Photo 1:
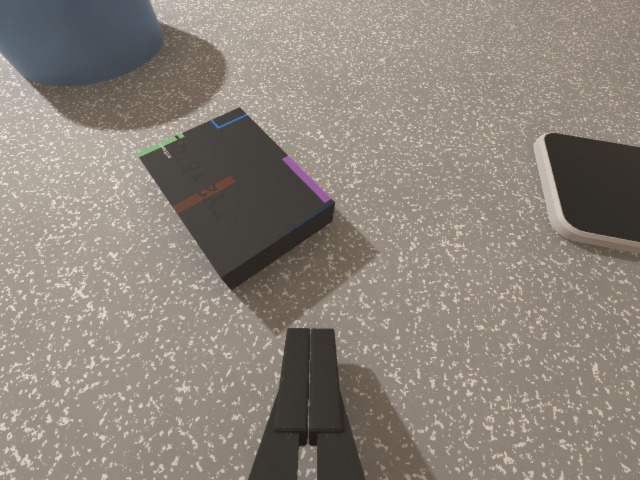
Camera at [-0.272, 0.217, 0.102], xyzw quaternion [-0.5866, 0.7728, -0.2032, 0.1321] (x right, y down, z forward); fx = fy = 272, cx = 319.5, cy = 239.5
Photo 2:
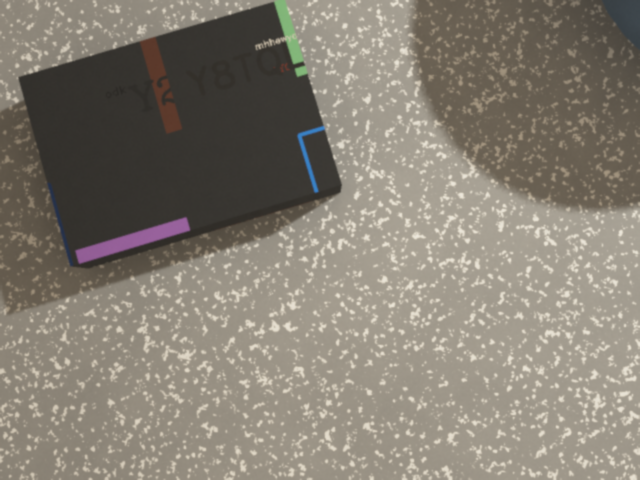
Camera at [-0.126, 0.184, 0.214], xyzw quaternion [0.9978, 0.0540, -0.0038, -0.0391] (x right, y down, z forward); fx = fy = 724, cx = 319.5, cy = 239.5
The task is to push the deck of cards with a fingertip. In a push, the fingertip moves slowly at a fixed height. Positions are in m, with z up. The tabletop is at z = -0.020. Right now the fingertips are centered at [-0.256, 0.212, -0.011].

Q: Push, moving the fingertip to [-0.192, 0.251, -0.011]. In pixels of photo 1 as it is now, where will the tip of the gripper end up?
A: [195, 223]

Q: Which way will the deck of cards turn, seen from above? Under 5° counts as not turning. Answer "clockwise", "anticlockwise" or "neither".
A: clockwise

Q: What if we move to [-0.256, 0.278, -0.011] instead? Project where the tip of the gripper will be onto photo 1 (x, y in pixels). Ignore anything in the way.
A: [132, 387]
